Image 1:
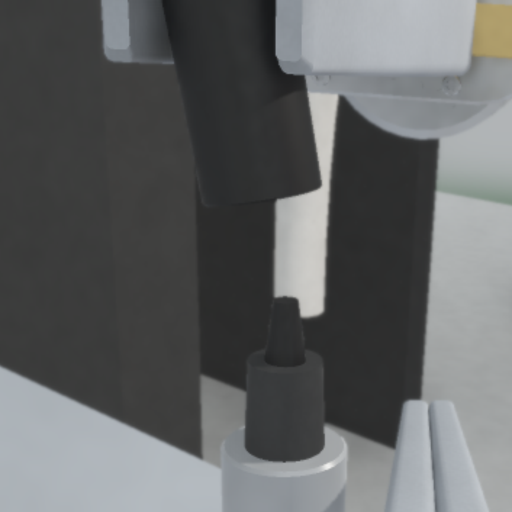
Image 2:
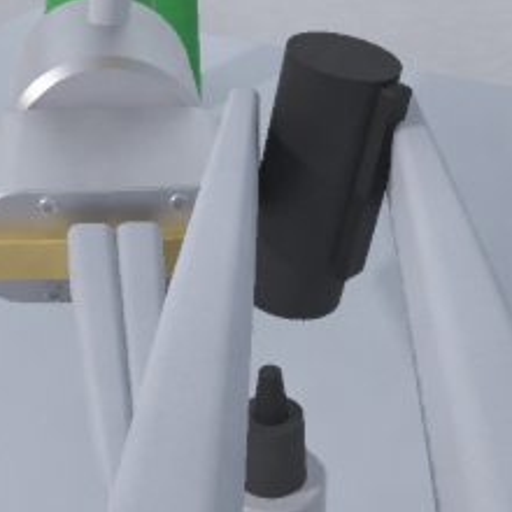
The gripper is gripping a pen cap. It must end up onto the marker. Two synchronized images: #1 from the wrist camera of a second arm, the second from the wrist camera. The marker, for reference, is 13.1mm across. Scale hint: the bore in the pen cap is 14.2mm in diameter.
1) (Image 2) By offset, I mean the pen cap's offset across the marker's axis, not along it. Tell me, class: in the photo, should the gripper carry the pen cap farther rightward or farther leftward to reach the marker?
It should carry it farther leftward.
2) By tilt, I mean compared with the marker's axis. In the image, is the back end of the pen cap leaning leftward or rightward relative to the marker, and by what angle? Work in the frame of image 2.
Rightward, 11°
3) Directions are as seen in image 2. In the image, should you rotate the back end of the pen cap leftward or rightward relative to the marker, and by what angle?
Leftward, 11°
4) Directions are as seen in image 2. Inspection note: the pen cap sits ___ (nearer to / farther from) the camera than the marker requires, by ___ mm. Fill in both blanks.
Farther from, 1.6 mm
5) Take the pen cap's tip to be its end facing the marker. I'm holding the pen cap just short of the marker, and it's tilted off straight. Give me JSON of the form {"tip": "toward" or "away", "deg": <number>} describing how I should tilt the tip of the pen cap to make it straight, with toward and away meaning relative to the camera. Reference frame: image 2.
{"tip": "toward", "deg": 2}
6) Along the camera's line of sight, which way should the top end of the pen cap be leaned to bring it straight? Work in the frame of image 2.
Away from the camera
